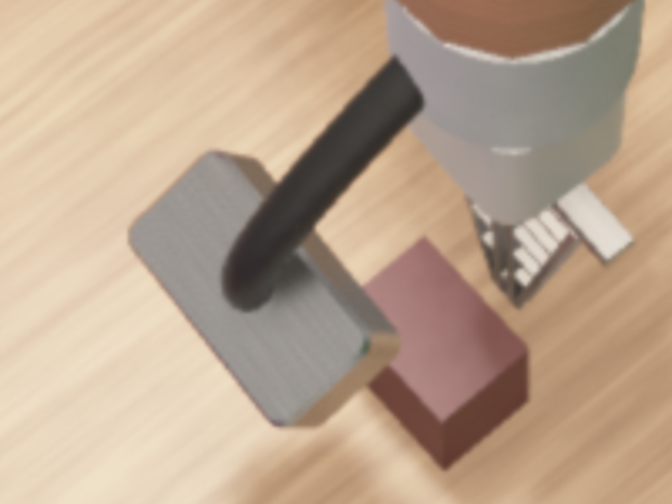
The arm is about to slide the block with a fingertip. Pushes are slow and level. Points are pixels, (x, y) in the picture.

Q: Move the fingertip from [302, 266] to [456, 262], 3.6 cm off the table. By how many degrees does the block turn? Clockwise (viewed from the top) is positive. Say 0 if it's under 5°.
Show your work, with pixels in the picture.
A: In the picture, it goes mostly right.
The center of mass is at [434, 355]. Projected to the push's height, it's at [433, 340].
The push's line passes above the center of mass.
Pushing right, above the center of mass, turns it clockwise.
Answer: 33
